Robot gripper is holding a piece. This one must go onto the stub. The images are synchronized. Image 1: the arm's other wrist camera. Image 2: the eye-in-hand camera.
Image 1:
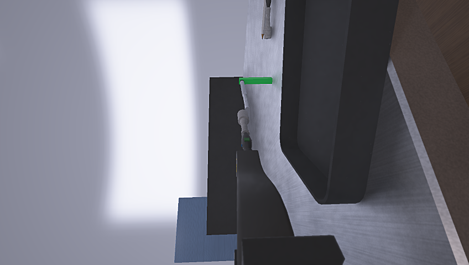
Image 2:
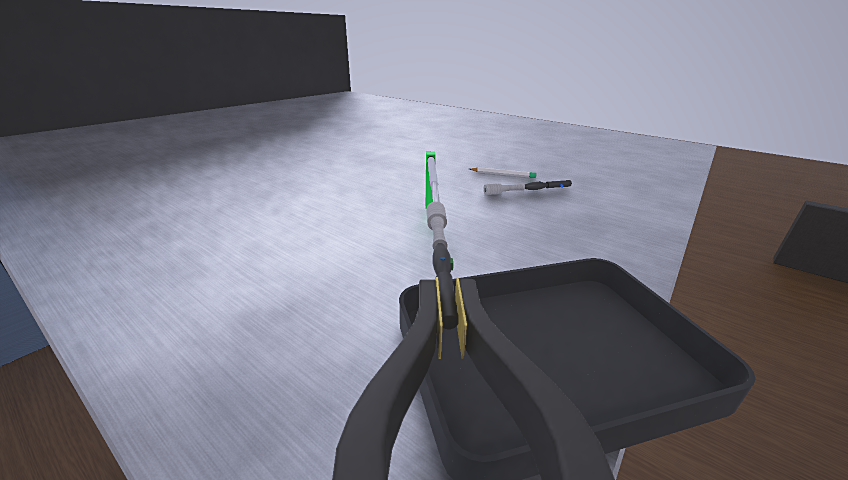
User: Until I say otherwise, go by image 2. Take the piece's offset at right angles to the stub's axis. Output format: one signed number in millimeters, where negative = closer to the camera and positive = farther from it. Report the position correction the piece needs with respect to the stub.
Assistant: 6.8
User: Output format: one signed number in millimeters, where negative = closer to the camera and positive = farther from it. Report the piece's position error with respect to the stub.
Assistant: -6.8
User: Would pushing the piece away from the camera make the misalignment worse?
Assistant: No
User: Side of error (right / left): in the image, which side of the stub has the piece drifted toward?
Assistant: Left
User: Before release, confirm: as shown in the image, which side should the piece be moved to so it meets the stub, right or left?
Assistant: Right
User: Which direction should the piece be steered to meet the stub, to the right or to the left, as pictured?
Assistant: It should be steered to the right.
